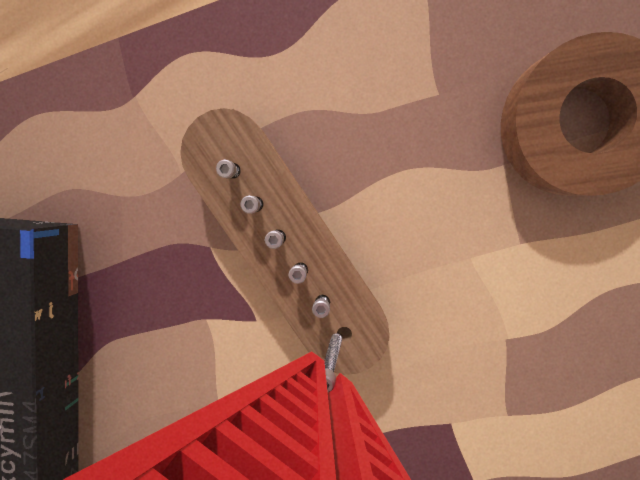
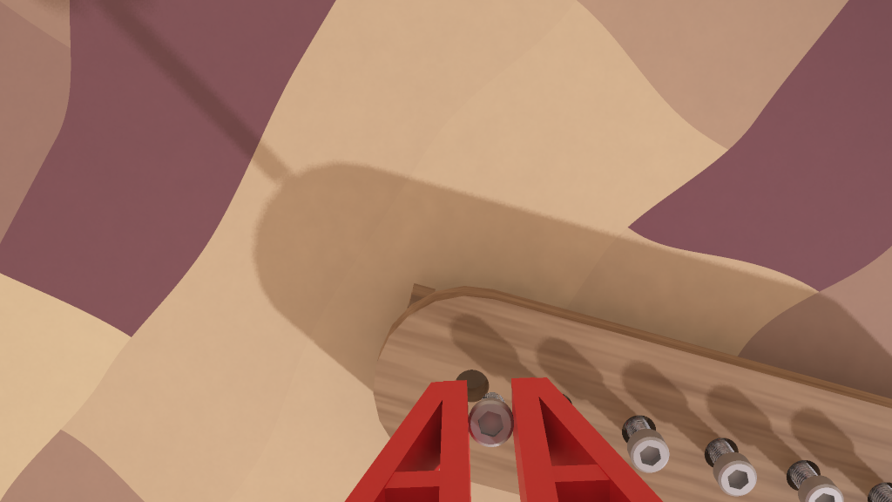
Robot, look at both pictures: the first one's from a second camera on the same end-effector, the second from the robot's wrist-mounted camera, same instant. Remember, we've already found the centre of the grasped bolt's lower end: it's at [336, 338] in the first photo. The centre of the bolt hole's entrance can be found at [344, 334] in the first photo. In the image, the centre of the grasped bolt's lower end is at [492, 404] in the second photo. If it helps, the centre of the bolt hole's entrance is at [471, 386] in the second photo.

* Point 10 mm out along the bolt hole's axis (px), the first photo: [344, 347]
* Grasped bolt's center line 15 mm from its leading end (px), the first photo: [326, 375]
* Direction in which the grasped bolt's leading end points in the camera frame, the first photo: [0.20, -0.34, 0.92]
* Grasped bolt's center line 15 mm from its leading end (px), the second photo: [491, 420]
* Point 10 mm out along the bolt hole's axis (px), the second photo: [472, 416]
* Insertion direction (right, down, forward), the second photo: [0.02, -0.21, 0.98]
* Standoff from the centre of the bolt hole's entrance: 7 mm
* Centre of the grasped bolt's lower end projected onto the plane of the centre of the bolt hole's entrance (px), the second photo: [490, 384]
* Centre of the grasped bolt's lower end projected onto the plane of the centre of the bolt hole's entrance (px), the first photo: [337, 329]
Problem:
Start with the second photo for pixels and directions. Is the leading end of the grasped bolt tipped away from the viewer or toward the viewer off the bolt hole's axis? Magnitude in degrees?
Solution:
Away, 15°
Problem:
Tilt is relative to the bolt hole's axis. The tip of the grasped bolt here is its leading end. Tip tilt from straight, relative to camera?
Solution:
15° away from the camera.
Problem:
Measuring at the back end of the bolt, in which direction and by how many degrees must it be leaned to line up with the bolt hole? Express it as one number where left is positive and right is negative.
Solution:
-2°
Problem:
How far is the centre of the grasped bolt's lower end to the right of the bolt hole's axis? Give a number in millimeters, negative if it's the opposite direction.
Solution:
+2
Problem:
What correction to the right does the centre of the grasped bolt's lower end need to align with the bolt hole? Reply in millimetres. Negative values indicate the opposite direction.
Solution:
-2
